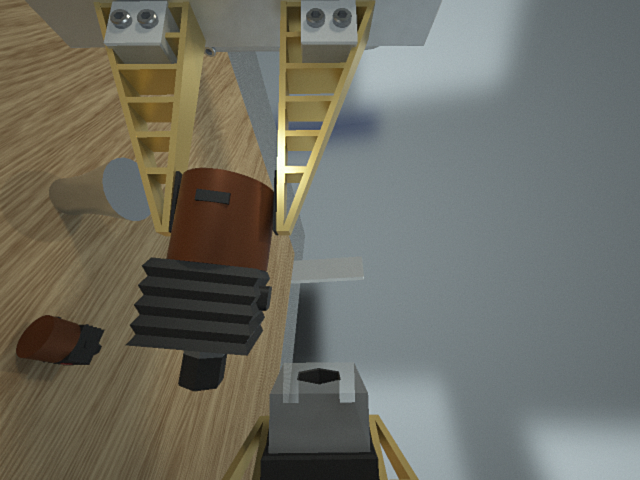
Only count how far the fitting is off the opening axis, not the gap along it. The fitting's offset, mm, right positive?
-31.4 mm
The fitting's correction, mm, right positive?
31.4 mm
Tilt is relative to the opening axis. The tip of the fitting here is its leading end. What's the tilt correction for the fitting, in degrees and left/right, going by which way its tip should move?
6° right
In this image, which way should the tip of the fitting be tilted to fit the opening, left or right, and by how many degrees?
Right, 6 degrees
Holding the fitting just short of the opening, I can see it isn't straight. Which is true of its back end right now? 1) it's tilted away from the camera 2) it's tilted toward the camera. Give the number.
2
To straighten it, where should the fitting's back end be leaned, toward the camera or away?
It should be leaned away from the camera.
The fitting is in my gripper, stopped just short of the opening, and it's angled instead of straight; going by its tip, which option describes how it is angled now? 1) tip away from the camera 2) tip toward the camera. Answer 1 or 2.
1
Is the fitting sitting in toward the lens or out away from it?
in
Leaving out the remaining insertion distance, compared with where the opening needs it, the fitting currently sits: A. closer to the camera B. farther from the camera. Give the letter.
A
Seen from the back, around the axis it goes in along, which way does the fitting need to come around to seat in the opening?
Clockwise
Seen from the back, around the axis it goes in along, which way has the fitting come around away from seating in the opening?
Counterclockwise
